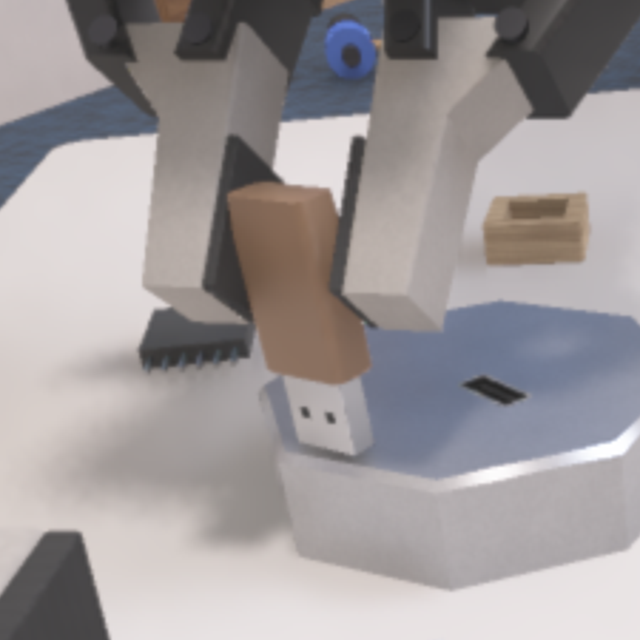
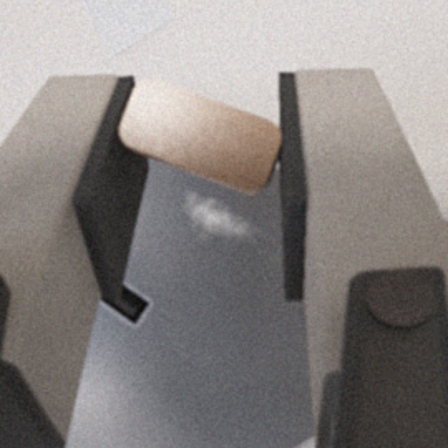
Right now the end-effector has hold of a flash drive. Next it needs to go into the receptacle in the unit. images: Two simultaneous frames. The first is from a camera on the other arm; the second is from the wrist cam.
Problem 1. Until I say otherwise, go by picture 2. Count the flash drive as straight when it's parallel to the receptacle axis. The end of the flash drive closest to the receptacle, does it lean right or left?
It leans left.

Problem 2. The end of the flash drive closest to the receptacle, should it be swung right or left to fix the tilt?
It should be swung right.

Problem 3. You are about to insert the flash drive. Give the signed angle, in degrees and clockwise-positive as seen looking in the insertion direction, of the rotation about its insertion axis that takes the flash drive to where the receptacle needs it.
+14°

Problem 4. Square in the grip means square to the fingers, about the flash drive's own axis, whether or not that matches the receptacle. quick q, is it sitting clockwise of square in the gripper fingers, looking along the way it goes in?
yes

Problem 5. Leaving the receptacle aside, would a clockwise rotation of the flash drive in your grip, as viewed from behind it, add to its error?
Yes

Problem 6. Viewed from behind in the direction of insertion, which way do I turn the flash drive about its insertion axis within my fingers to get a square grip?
Anticlockwise

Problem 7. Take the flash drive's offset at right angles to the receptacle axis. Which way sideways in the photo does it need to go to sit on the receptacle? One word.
left

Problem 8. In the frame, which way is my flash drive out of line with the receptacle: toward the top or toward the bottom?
top
